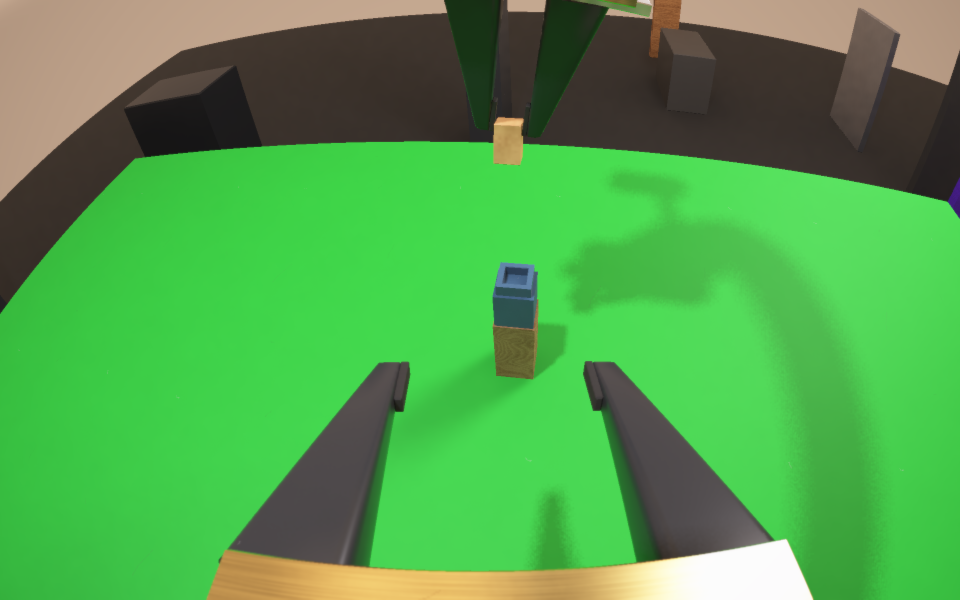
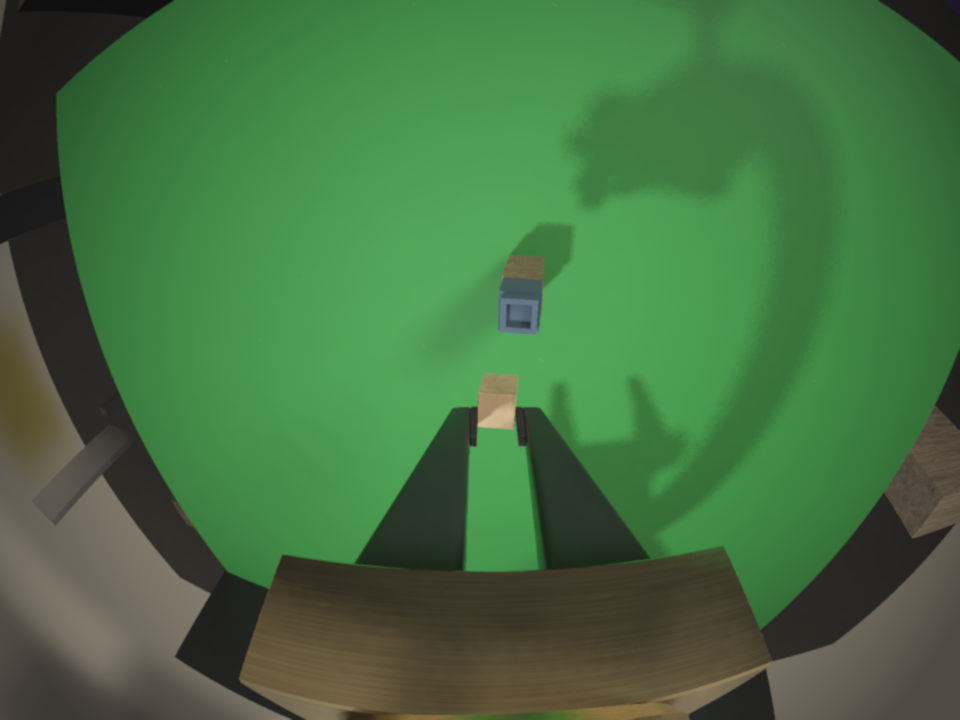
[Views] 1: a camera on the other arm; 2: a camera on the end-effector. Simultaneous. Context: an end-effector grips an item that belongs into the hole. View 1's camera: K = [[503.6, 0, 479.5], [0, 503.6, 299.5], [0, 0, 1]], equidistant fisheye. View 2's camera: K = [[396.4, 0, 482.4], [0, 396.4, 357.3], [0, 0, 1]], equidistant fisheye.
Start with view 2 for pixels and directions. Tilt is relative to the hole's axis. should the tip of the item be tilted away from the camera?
no
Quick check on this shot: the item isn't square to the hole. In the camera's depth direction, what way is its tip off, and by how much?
Away from the camera, 11°
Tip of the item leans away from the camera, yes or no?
Yes
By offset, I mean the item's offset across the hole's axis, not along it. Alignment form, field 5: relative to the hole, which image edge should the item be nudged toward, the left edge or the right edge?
Right edge
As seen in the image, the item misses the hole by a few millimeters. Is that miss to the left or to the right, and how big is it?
To the left, 2.5 mm
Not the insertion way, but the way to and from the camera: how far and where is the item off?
1.9 mm too close to the camera
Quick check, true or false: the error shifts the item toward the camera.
True
